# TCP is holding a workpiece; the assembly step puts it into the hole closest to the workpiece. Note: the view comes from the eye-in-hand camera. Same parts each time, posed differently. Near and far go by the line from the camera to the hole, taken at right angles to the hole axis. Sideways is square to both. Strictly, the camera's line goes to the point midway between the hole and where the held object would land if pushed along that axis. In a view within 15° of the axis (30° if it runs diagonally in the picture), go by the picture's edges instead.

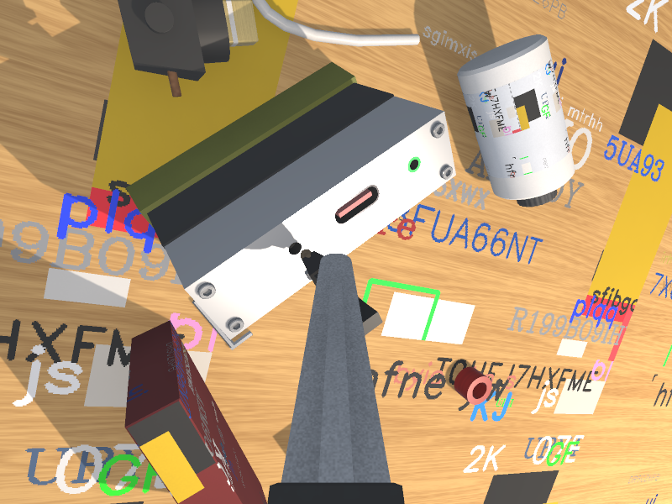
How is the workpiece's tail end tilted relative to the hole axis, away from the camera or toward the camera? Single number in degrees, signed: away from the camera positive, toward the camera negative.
-5

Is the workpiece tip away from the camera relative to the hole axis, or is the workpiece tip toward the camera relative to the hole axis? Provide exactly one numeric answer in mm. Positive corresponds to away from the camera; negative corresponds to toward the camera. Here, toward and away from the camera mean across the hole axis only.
1.8

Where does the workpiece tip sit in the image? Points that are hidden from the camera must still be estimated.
[304, 253]

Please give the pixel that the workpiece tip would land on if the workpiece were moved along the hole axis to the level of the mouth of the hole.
[300, 248]

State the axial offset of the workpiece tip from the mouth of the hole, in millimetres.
3.8 mm

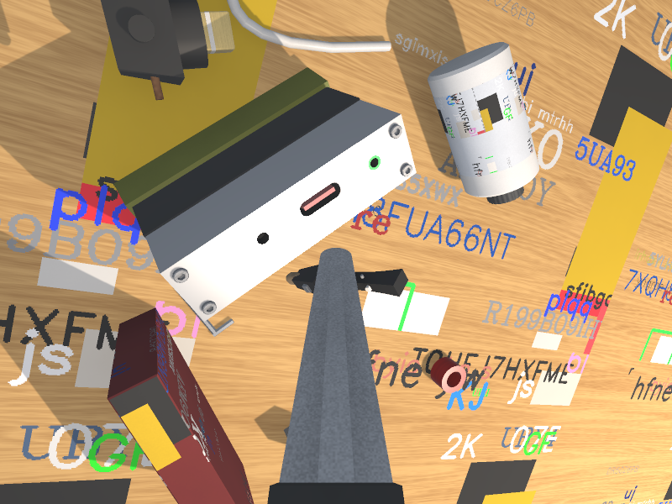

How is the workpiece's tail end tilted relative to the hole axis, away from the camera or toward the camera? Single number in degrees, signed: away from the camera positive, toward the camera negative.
-9

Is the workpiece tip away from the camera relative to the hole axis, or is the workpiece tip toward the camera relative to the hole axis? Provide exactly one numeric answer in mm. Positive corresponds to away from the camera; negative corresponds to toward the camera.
0.7

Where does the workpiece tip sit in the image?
[288, 278]

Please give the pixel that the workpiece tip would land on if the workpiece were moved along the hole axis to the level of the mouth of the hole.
[259, 243]

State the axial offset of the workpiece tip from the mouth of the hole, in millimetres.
30.1 mm

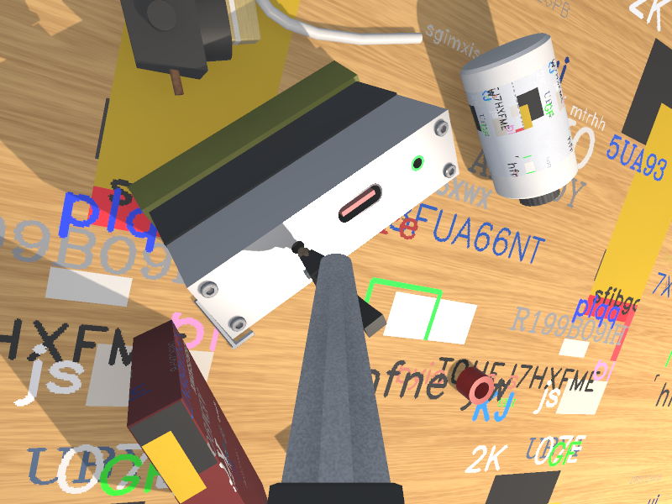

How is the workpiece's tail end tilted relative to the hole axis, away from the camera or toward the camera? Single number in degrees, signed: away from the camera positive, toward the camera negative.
0

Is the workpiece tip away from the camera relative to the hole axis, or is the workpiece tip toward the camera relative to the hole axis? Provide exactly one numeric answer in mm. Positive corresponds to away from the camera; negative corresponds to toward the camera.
0.0

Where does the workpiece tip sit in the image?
[301, 250]

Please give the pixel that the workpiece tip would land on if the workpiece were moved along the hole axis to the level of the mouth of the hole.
[298, 247]

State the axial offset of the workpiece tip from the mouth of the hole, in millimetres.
2.9 mm

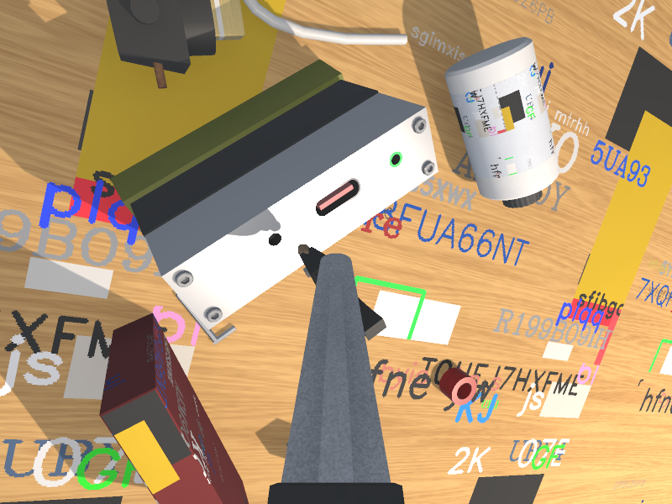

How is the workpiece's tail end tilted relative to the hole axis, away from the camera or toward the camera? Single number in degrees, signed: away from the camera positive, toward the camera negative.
3

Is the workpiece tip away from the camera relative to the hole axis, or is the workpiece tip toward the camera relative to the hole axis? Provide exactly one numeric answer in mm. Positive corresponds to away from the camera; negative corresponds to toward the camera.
3.8

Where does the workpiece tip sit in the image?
[301, 247]

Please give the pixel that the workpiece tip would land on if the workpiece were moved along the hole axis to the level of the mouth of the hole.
[289, 236]

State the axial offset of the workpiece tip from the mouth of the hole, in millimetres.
10.1 mm

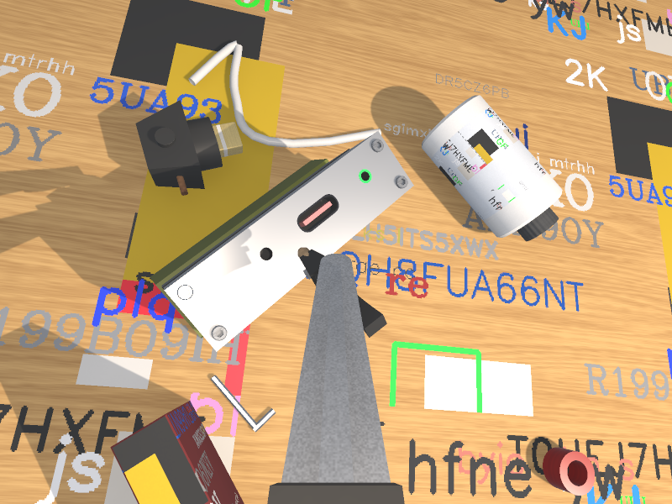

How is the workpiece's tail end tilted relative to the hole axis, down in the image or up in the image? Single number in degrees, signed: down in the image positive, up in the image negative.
29

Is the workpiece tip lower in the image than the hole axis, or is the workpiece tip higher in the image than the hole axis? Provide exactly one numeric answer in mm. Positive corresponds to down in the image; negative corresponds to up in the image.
-0.3

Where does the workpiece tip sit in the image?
[301, 250]

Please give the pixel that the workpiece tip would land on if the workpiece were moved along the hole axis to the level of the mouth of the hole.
[283, 253]

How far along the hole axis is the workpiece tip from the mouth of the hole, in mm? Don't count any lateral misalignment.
Unclear when looking along the axis: about 18 to 38 mm. A side view would help.

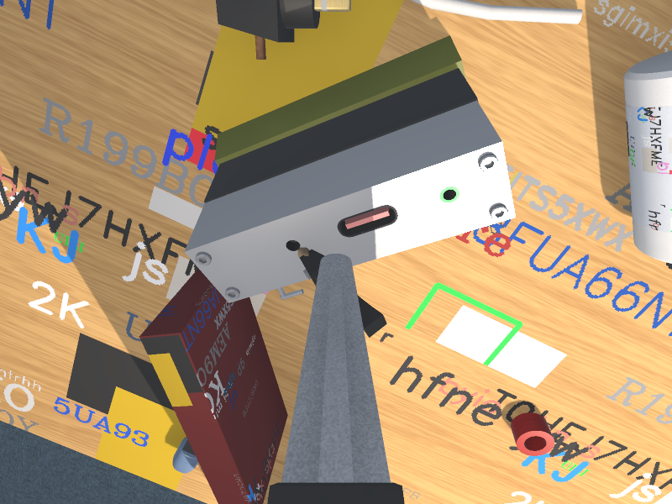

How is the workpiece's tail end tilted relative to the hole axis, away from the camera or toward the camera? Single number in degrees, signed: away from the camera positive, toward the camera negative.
-14

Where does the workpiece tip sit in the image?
[301, 250]

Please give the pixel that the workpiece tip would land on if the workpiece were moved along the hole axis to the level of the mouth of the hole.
[301, 246]

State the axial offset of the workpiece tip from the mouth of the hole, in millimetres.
2.8 mm
